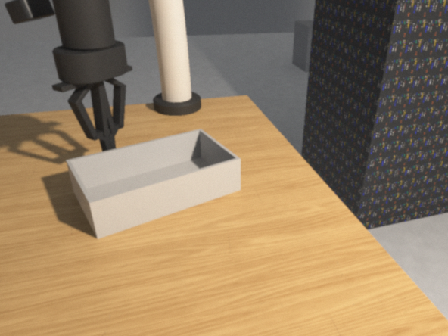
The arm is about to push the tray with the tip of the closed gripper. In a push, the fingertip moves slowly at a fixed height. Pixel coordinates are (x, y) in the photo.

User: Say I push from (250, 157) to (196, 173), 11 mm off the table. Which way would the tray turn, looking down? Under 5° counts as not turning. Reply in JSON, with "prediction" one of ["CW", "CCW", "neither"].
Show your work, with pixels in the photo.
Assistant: In the photo, it goes mostly left.
The center of mass is at (157, 180). Projected to the push's height, it's at (158, 184).
The push's line passes through the center of mass.
Pushing left, through the center of mass, slides it with almost no turn.
Answer: {"prediction": "neither"}
